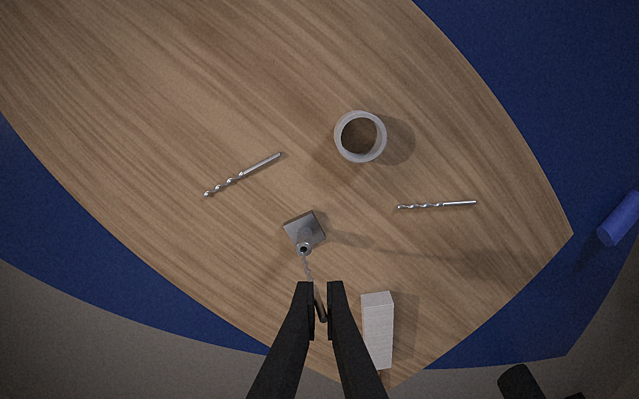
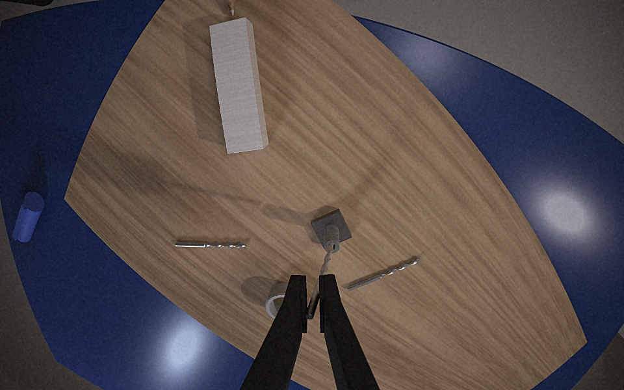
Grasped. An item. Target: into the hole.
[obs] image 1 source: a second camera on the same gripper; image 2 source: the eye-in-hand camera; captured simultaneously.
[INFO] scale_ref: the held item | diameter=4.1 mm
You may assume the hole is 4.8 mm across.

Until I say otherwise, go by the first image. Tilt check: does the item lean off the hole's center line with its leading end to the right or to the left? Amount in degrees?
10° left

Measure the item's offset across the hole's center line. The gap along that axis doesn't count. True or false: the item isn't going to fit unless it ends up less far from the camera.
True

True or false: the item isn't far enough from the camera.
False

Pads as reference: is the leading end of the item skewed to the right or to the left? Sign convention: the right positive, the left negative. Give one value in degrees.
-12

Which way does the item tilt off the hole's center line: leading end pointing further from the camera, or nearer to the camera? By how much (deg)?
5° further
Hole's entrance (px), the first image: [303, 249]
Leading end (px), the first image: [303, 257]
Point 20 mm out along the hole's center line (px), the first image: [302, 266]
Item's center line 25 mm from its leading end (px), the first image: [309, 277]
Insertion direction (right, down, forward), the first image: [-0.02, -0.35, 0.94]
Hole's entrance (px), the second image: [331, 246]
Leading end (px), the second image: [332, 244]
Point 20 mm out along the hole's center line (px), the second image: [332, 262]
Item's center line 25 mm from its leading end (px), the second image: [324, 267]
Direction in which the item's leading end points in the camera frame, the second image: [0.22, -0.39, 0.89]
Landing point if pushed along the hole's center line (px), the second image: [332, 241]
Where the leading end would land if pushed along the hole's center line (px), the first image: [303, 254]
